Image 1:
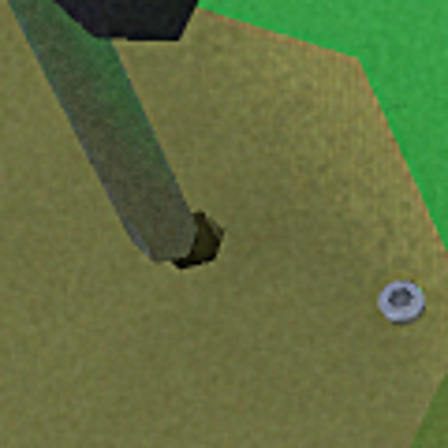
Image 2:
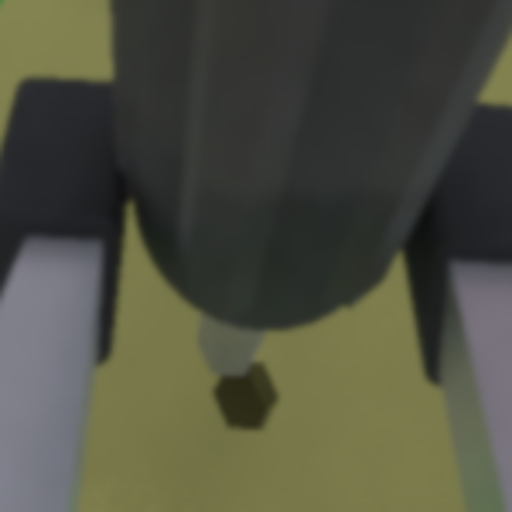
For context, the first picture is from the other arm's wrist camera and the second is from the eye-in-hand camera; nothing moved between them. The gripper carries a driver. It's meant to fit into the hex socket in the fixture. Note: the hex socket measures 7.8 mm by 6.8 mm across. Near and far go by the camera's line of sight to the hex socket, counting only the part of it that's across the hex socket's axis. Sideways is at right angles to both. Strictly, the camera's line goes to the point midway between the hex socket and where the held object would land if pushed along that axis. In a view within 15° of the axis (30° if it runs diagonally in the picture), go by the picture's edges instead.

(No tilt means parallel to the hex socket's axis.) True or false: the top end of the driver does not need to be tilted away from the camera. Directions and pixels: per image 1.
False
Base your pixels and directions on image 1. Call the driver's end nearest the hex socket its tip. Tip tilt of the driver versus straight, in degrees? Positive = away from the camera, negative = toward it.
+6°
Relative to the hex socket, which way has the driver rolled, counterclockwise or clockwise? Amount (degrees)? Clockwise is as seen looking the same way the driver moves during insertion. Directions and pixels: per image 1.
0°
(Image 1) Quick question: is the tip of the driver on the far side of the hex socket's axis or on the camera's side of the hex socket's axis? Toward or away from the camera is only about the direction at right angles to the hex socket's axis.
Camera's side
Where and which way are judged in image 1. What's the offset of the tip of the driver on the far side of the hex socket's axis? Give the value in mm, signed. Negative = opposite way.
-4
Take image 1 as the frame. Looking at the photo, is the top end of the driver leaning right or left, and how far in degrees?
Right, 3°
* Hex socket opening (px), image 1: [190, 240]
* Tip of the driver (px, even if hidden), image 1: [166, 236]
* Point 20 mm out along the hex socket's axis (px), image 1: [128, 132]
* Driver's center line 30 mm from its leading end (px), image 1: [90, 82]
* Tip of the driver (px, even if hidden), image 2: [228, 344]
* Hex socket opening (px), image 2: [245, 394]
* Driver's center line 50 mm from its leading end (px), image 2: [256, 217]
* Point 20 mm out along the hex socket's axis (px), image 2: [278, 356]
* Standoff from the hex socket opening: 8 mm
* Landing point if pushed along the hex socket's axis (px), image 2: [217, 359]
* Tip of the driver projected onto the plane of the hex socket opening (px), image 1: [190, 277]
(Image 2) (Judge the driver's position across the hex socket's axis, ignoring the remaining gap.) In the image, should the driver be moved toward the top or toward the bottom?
Bottom
